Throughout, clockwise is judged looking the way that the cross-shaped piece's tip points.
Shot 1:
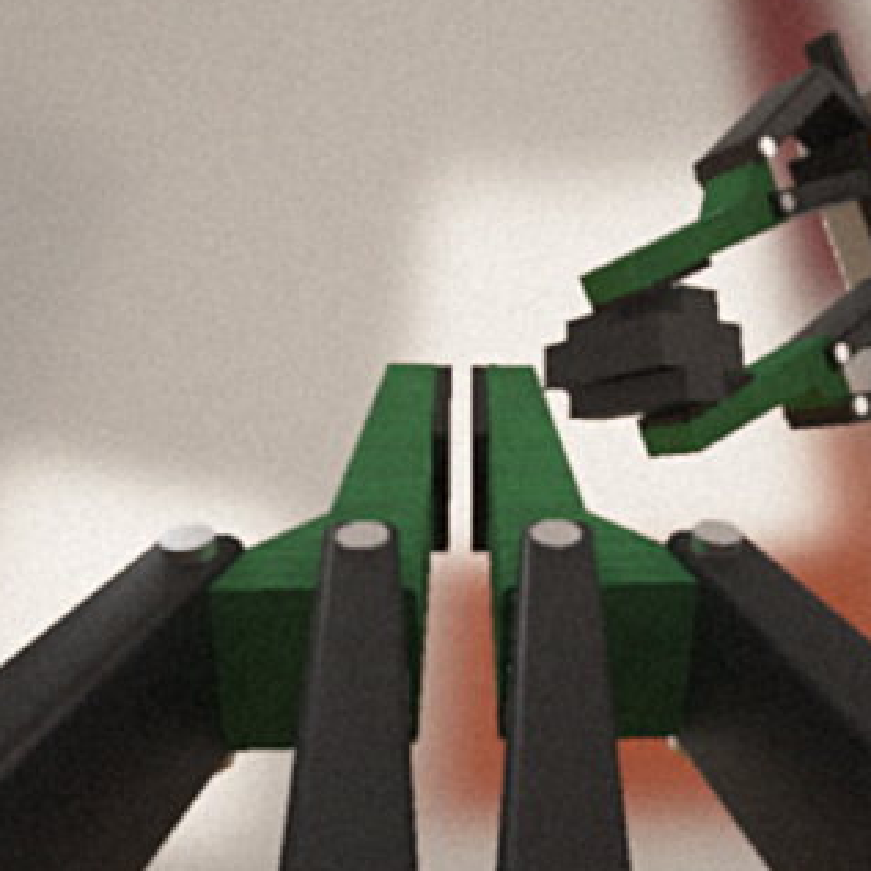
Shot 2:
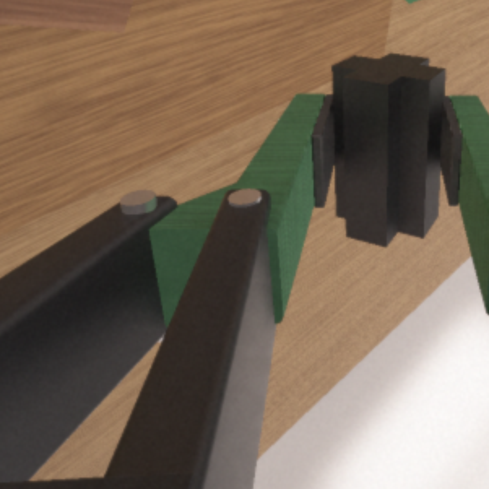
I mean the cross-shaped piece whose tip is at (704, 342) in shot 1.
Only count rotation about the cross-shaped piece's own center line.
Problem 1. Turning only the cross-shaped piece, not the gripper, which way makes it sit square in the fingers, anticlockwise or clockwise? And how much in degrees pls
clockwise, 25 degrees
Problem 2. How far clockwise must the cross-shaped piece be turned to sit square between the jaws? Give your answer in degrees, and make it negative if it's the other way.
25
